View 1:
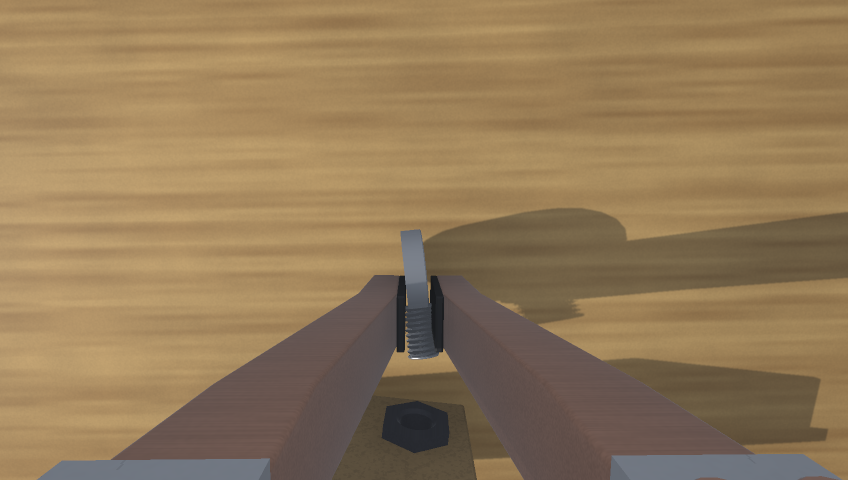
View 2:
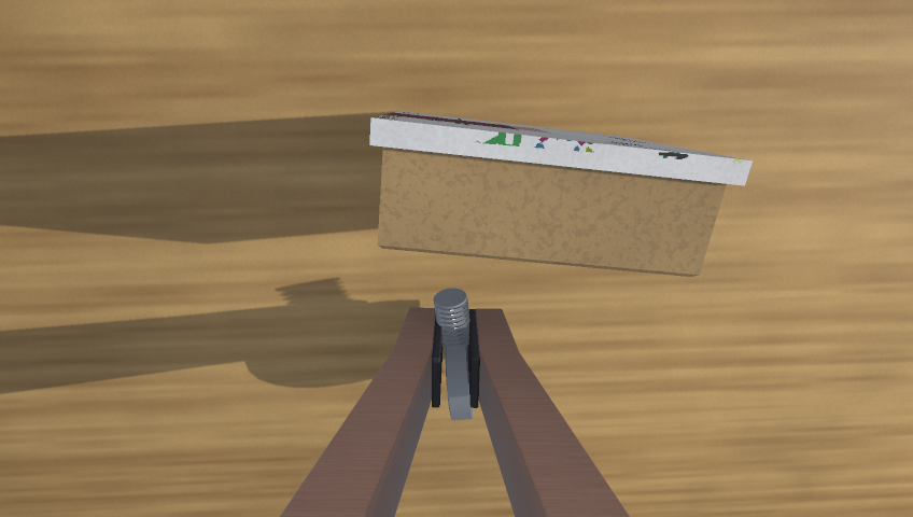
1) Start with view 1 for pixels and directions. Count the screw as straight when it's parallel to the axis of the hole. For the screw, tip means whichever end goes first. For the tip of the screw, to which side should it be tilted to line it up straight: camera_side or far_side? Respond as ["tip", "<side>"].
["tip", "far_side"]
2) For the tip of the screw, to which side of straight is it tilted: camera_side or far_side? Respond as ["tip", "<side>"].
["tip", "camera_side"]
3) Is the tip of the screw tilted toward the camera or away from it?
toward
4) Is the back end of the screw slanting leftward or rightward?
It slants leftward.
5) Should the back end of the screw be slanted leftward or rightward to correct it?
It should be slanted rightward.
